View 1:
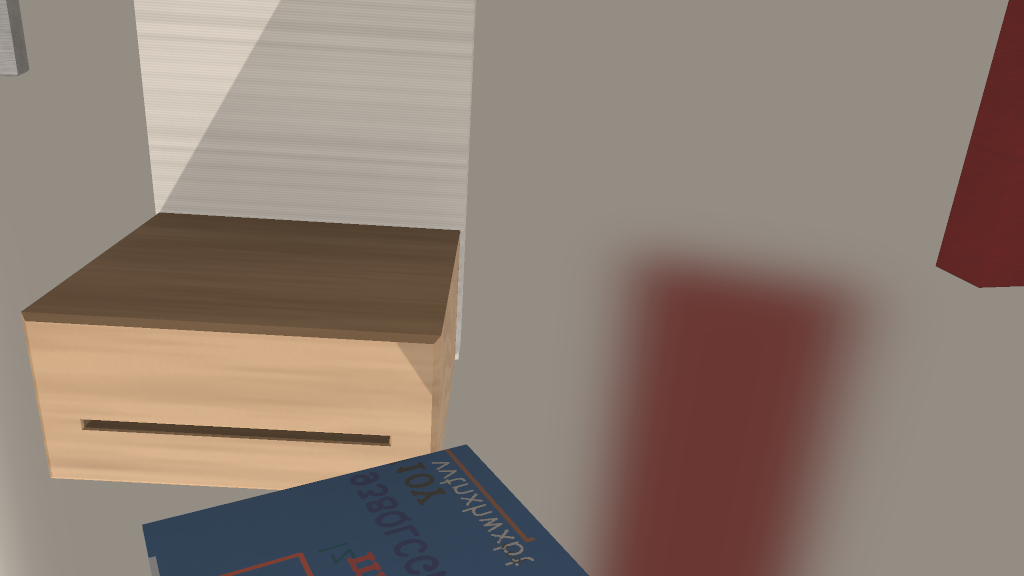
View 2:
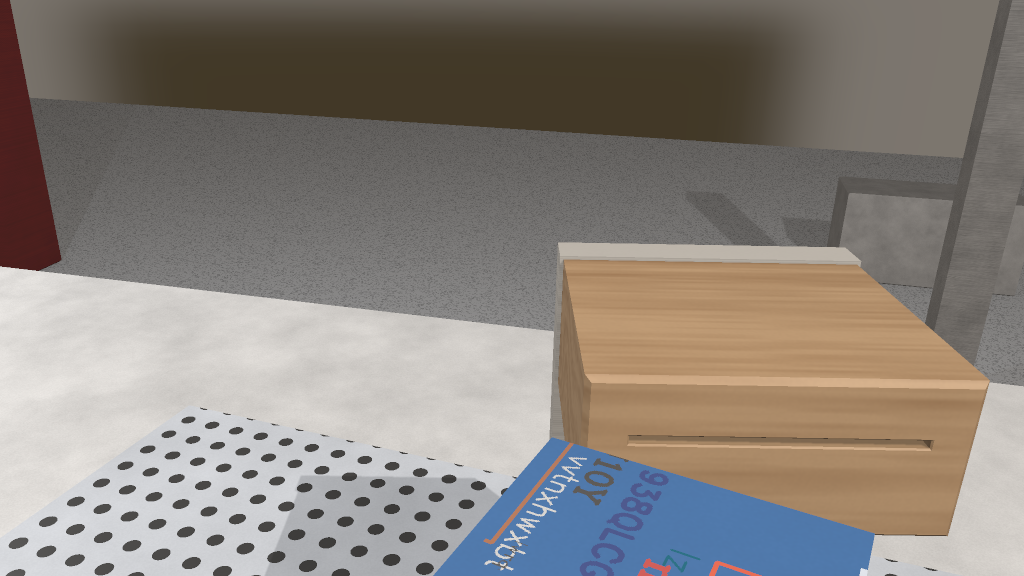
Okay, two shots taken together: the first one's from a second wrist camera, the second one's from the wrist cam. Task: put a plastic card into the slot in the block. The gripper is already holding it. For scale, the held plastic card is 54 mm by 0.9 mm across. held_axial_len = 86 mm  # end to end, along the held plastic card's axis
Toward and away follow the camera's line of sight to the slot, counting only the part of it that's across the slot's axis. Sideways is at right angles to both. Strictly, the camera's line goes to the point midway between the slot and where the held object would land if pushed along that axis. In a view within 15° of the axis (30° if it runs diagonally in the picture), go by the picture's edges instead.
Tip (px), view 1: x=319, y=482
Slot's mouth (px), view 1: x=236, y=432
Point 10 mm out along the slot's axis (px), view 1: x=218, y=464
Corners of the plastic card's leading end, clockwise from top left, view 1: x=151, y=521, x=459, y=445, x=459, y=449, x=152, y=526
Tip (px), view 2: x=699, y=482
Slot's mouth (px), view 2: x=780, y=443
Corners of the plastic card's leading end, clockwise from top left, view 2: x=559, y=438, x=865, y=529, x=864, y=534, x=559, y=442
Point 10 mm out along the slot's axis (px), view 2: x=798, y=475
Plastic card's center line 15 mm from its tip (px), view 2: x=670, y=537
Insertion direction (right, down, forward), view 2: [0.00, -0.37, 0.93]
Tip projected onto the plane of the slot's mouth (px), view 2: x=683, y=439
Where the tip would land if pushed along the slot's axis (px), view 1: x=334, y=439

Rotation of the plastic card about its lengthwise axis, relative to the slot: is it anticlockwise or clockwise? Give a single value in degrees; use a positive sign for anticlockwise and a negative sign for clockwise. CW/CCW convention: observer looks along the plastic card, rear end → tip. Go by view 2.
1

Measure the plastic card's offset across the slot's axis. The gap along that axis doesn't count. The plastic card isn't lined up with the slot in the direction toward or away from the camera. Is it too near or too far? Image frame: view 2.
Too near

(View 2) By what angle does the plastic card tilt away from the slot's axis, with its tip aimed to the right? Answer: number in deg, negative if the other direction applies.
26

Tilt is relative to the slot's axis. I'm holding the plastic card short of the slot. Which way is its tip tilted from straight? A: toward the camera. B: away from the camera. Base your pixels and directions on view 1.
B

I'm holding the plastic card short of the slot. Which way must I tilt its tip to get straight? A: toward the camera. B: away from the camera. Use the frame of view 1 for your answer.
A
